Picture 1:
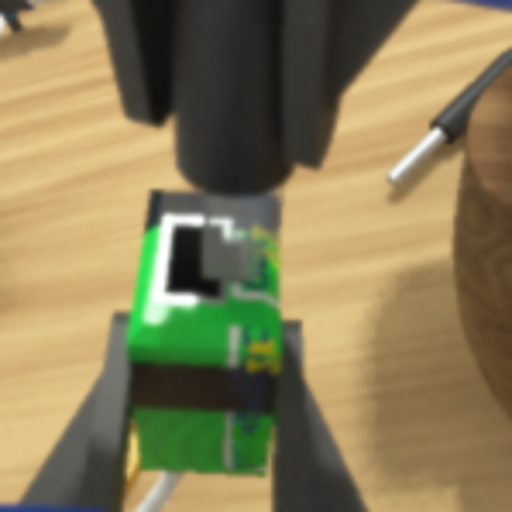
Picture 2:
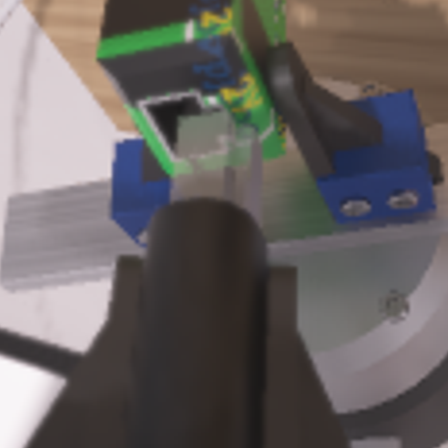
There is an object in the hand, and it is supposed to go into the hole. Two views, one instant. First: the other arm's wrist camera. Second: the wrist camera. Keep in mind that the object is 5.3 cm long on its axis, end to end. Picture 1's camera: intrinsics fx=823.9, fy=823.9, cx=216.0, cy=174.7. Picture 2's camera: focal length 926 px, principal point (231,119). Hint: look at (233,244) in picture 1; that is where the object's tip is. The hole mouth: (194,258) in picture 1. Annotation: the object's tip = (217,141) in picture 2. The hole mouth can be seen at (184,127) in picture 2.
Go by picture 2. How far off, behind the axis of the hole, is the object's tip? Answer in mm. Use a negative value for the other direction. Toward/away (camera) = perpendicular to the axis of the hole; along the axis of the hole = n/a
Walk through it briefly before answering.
Picture 2: tip at (217,141), hole at (184,127)
Picture 1: tip at (233,244), hole at (194,258)
Let g be the gap along the axis, d the offset away from picture 2's camera, and s the offset to the right in picture 2
s ≈ 4.5 mm
In picture 2 it looks 1.5 mm out along the axis: 0.78 g + 0.62 d - 0.01 s = 1.5
In picture 1 it looks 1.7 mm out along the axis: 0.64 g - 0.69 d - 0.34 s = 1.7
Solving: g = 3.3 mm, d = -1.6 mm
Final answer: -1.6
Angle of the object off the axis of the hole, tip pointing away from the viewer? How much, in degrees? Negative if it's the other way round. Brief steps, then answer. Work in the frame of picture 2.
Tip at (217,141)
30 mm back along its center line: (200,349)
If it were straight, that would be at (206,354)
The difference has a component of 5.1 px toward the viewer
At about 3.98 px/mm, that's 5.1 / 3.98 = 1.3 mm
Its tail end leans asin(1.3 / 30) = 2° that way, so its tip points away from the viewer
Final answer: 2
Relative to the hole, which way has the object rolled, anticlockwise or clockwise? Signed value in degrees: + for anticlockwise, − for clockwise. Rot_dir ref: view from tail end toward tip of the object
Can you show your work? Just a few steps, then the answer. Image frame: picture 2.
Across its tip, its midline runs from (186,146) to (250,136)
Matched to the hole, that would run from (186,147) to (249,136)
So it's rolled about 1° clockwise
Final answer: -1
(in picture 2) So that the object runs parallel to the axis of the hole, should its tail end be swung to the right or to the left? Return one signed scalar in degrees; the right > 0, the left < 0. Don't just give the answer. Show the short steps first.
Tip at (217,141)
30 mm back along its center line: (200,349)
If it were straight, that would be at (206,354)
The difference has a component of 6.7 px to the left
At about 9.06 px/mm, that's 6.7 / 9.06 = 0.7 mm
Its tail end leans asin(0.7 / 30) = 1° that way, so its tip points to the right
Final answer: 1
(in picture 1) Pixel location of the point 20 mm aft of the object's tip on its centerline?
(237,113)
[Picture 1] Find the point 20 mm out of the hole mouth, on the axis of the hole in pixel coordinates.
(193,139)
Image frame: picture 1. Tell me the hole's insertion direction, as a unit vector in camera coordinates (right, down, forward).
[-0.01, 0.72, 0.70]
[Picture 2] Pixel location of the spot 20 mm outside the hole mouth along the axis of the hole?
(174,256)
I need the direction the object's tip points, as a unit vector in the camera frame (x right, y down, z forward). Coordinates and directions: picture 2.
[0.05, -0.74, 0.67]
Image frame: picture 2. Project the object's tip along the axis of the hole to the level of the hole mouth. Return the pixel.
(218,122)
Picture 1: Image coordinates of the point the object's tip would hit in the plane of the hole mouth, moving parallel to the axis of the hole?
(232,261)
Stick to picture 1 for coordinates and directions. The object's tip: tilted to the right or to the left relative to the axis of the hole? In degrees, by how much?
0°
